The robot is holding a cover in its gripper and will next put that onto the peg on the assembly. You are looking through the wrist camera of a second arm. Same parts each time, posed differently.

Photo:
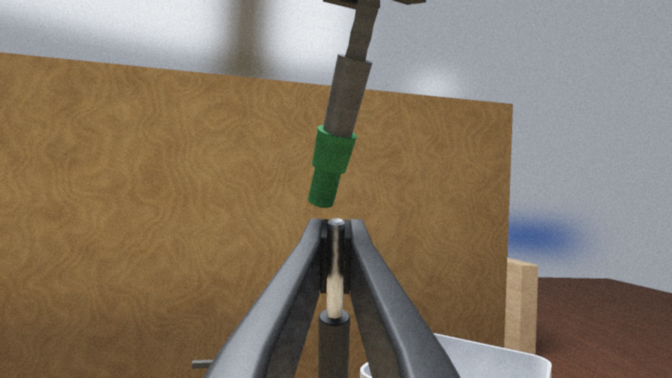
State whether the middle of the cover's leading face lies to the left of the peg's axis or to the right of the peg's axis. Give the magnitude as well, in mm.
6.2 mm left

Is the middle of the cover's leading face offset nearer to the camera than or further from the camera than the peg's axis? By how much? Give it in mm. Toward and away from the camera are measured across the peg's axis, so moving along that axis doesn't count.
8.9 mm further

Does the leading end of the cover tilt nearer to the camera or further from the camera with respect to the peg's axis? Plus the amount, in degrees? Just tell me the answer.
9 deg further

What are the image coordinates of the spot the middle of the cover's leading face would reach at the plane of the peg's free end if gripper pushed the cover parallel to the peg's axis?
(320, 212)

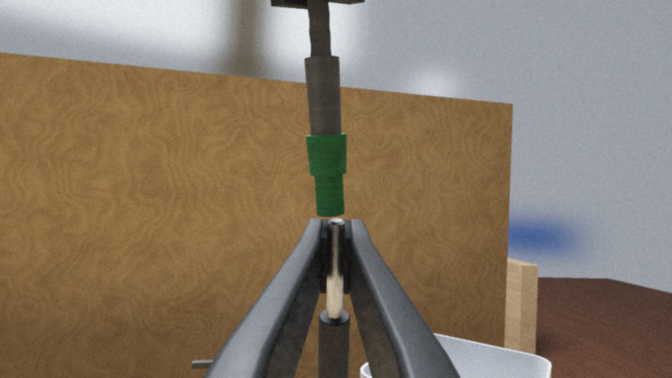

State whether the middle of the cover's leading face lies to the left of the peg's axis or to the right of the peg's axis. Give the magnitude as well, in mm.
2.1 mm left

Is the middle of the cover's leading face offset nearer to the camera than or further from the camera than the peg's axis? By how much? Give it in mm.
1.0 mm nearer

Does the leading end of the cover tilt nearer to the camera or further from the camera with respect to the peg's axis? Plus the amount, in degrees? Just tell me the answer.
4 deg nearer

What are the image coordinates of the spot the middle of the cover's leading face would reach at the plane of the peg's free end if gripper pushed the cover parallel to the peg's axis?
(330, 221)

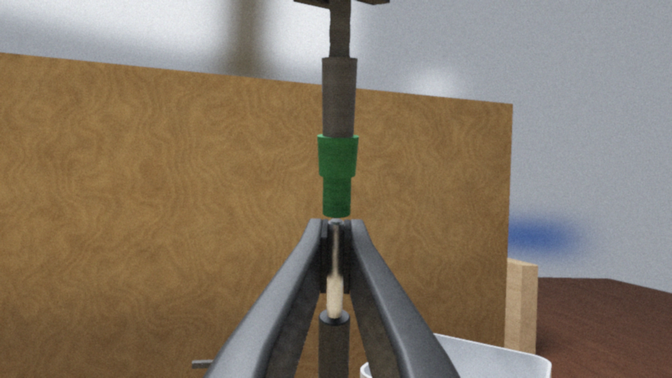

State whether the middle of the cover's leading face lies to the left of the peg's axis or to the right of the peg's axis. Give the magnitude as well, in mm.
0.0 mm

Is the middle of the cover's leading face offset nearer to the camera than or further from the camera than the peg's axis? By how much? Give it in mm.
0.0 mm

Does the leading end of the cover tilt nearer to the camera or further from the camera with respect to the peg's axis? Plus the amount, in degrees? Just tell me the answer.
0 deg

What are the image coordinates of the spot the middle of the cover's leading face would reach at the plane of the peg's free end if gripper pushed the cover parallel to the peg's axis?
(336, 220)

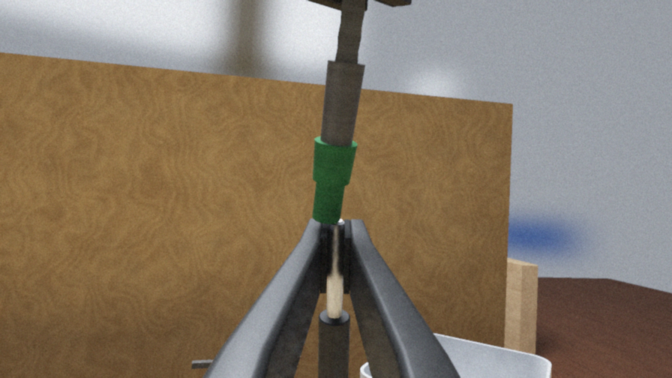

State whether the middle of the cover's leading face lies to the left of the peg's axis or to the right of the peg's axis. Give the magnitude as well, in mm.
3.8 mm left

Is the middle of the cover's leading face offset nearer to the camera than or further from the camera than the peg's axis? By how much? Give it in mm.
1.9 mm nearer

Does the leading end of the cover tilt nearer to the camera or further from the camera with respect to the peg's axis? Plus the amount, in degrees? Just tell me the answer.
6 deg further

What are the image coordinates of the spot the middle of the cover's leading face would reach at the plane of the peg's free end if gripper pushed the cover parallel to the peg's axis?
(326, 221)

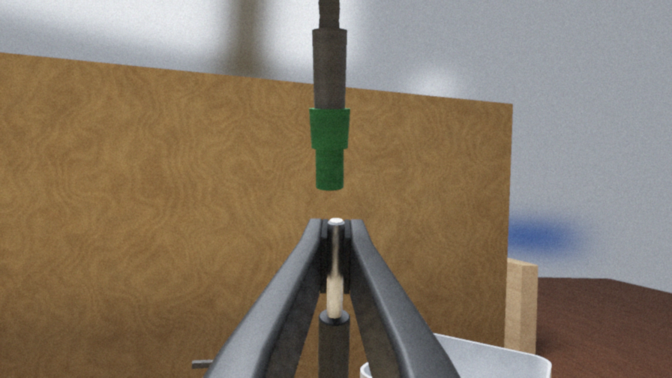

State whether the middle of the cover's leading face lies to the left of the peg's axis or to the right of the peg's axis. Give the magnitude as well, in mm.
2.7 mm left

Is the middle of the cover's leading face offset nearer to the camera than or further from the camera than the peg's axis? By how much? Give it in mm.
2.9 mm further

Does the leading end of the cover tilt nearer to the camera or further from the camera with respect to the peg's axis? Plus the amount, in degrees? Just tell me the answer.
1 deg nearer

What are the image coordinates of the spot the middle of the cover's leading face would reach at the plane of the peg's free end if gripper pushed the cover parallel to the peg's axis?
(329, 217)

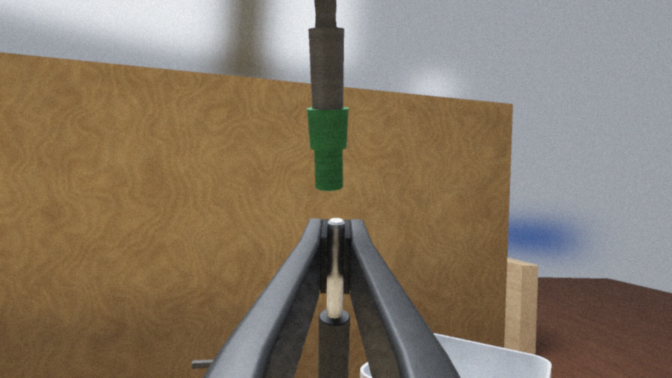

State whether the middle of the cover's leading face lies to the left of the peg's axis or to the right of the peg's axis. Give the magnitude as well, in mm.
2.9 mm left

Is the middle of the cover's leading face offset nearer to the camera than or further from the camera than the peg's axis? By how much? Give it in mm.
2.9 mm further

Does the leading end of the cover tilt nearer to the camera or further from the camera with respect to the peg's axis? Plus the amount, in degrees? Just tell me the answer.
2 deg further

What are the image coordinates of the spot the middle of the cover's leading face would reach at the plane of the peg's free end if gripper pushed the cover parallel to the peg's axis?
(328, 217)

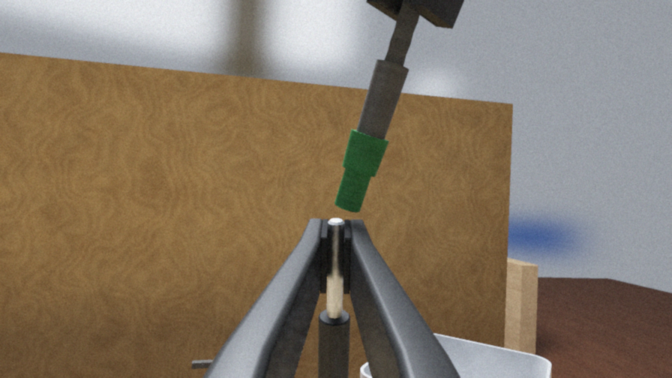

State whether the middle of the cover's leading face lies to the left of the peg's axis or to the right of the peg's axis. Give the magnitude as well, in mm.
4.0 mm right

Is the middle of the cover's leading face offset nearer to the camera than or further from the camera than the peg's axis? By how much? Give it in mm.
6.1 mm further

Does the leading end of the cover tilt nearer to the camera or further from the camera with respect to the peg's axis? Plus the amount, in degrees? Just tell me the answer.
3 deg nearer

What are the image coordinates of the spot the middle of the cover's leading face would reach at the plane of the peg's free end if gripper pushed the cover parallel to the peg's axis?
(346, 215)

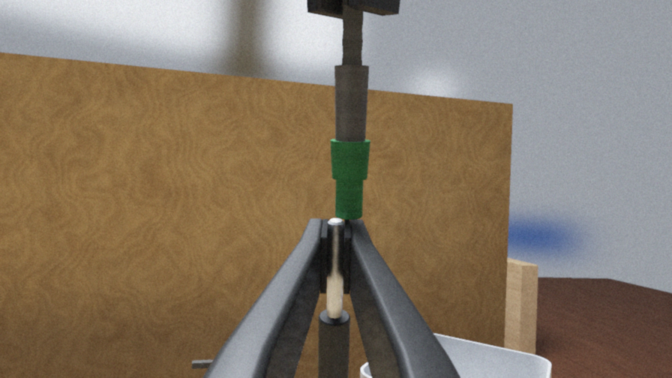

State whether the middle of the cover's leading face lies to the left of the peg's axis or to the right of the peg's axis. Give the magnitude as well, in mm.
4.7 mm right

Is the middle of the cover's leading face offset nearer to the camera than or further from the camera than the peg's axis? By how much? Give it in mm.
4.5 mm further

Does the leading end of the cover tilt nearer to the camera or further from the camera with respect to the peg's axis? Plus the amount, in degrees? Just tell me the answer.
2 deg nearer

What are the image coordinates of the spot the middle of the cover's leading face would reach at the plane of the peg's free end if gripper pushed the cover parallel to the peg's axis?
(348, 216)
